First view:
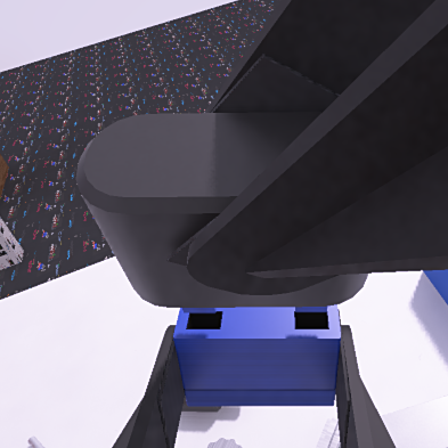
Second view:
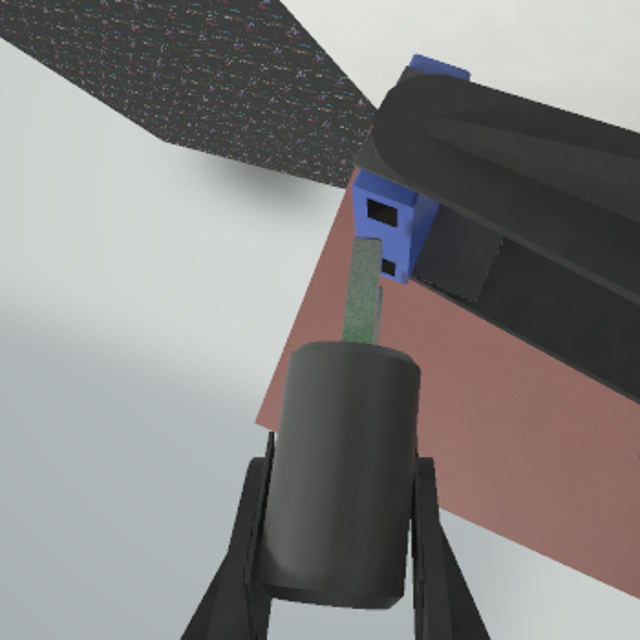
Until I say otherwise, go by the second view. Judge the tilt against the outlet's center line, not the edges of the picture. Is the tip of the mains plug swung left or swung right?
It's swung left.
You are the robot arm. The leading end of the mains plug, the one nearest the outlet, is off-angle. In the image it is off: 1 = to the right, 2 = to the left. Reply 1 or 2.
2
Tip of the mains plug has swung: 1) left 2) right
1
